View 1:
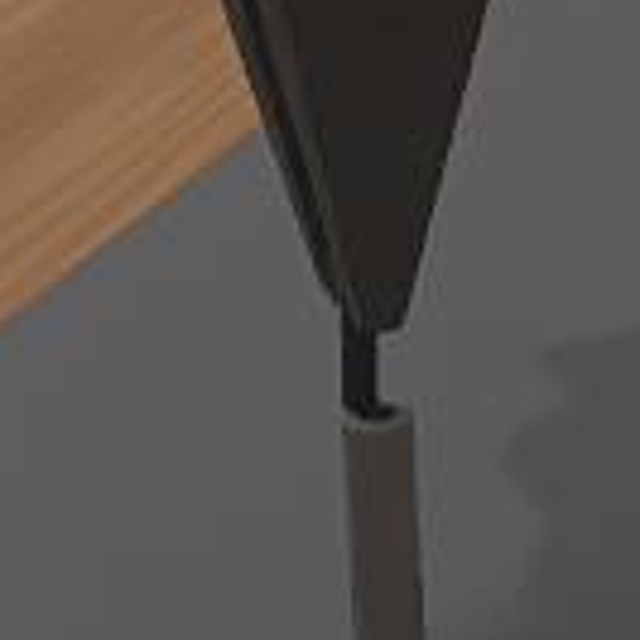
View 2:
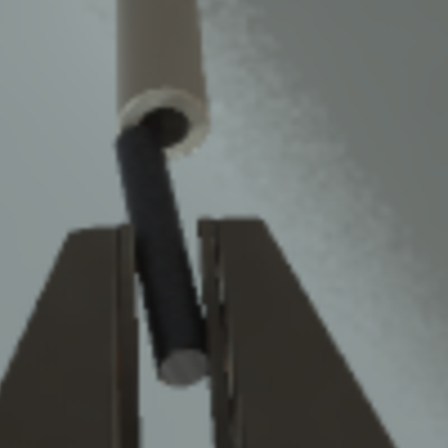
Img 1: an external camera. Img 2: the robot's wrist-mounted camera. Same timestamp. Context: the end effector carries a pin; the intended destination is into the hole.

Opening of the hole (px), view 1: (377, 413)
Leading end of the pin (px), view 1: (360, 404)
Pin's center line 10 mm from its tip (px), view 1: (359, 334)
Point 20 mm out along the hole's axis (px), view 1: (369, 265)
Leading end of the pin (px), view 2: (138, 142)
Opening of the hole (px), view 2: (164, 127)
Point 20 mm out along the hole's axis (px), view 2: (172, 277)
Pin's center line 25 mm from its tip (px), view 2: (178, 336)
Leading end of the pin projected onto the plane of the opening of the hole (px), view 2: (138, 139)
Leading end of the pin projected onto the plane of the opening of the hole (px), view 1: (360, 407)
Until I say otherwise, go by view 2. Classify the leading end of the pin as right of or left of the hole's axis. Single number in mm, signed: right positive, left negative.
-2.6
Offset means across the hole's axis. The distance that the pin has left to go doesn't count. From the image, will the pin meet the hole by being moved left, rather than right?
No
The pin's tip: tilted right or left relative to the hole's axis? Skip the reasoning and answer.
Left
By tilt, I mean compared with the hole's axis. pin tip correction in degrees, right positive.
7
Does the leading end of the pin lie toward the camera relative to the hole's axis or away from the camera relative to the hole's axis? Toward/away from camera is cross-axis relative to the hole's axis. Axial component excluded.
Away
